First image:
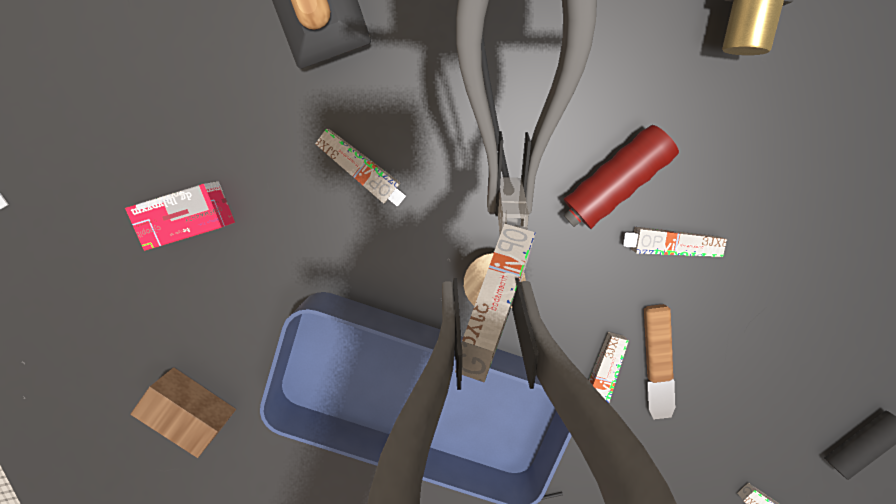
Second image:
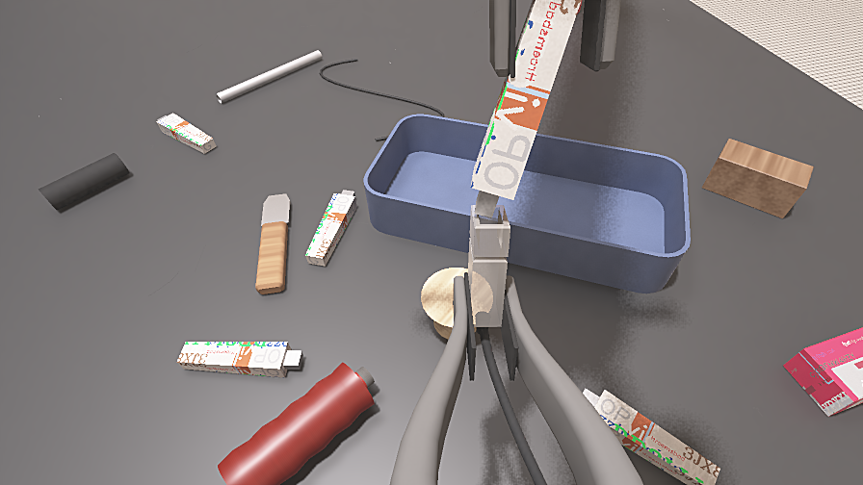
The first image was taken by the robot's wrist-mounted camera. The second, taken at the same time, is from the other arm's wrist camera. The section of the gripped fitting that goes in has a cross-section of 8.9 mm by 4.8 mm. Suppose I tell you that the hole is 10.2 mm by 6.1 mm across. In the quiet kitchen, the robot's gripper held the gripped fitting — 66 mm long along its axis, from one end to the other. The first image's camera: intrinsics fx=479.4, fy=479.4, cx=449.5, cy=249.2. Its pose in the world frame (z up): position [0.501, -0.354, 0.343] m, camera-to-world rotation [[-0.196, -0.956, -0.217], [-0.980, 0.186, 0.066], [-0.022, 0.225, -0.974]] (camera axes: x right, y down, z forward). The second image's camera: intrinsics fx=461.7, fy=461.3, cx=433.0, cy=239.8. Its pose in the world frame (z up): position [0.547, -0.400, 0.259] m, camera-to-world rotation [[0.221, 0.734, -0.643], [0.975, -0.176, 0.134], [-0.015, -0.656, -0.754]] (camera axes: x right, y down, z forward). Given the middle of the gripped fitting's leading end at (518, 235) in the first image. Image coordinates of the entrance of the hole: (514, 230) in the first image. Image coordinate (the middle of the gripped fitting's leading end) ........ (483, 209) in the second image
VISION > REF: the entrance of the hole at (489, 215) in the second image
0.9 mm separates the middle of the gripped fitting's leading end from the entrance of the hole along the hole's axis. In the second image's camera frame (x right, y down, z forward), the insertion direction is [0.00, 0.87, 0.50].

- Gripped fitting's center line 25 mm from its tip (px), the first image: (505, 273)
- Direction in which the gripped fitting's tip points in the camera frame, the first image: [0.29, -0.51, 0.81]
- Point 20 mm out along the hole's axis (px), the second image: (494, 143)
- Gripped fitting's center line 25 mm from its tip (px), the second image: (513, 121)
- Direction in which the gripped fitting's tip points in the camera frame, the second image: [-0.25, 0.84, 0.47]
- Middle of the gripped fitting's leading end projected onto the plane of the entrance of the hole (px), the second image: (483, 212)
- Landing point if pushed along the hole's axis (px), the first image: (518, 234)
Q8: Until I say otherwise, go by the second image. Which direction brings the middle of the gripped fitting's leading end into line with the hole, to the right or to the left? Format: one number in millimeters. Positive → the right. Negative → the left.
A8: 1.9
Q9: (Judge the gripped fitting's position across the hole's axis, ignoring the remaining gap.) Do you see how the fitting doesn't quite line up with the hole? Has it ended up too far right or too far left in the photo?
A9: It's ended up too far left.
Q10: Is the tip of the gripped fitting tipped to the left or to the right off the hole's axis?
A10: Left
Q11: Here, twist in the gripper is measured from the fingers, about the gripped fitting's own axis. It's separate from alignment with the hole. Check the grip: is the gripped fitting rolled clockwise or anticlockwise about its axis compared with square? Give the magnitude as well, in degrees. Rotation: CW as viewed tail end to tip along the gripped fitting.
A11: 7.9 degrees clockwise
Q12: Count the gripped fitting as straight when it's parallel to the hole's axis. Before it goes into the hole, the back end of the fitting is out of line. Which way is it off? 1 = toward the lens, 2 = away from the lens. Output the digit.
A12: 2
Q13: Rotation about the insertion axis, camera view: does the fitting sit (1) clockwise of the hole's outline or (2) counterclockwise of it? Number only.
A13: 1
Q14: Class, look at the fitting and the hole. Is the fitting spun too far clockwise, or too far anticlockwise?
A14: clockwise
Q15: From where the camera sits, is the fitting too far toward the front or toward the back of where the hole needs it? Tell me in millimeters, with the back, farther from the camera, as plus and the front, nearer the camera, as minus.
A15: +1.4 mm
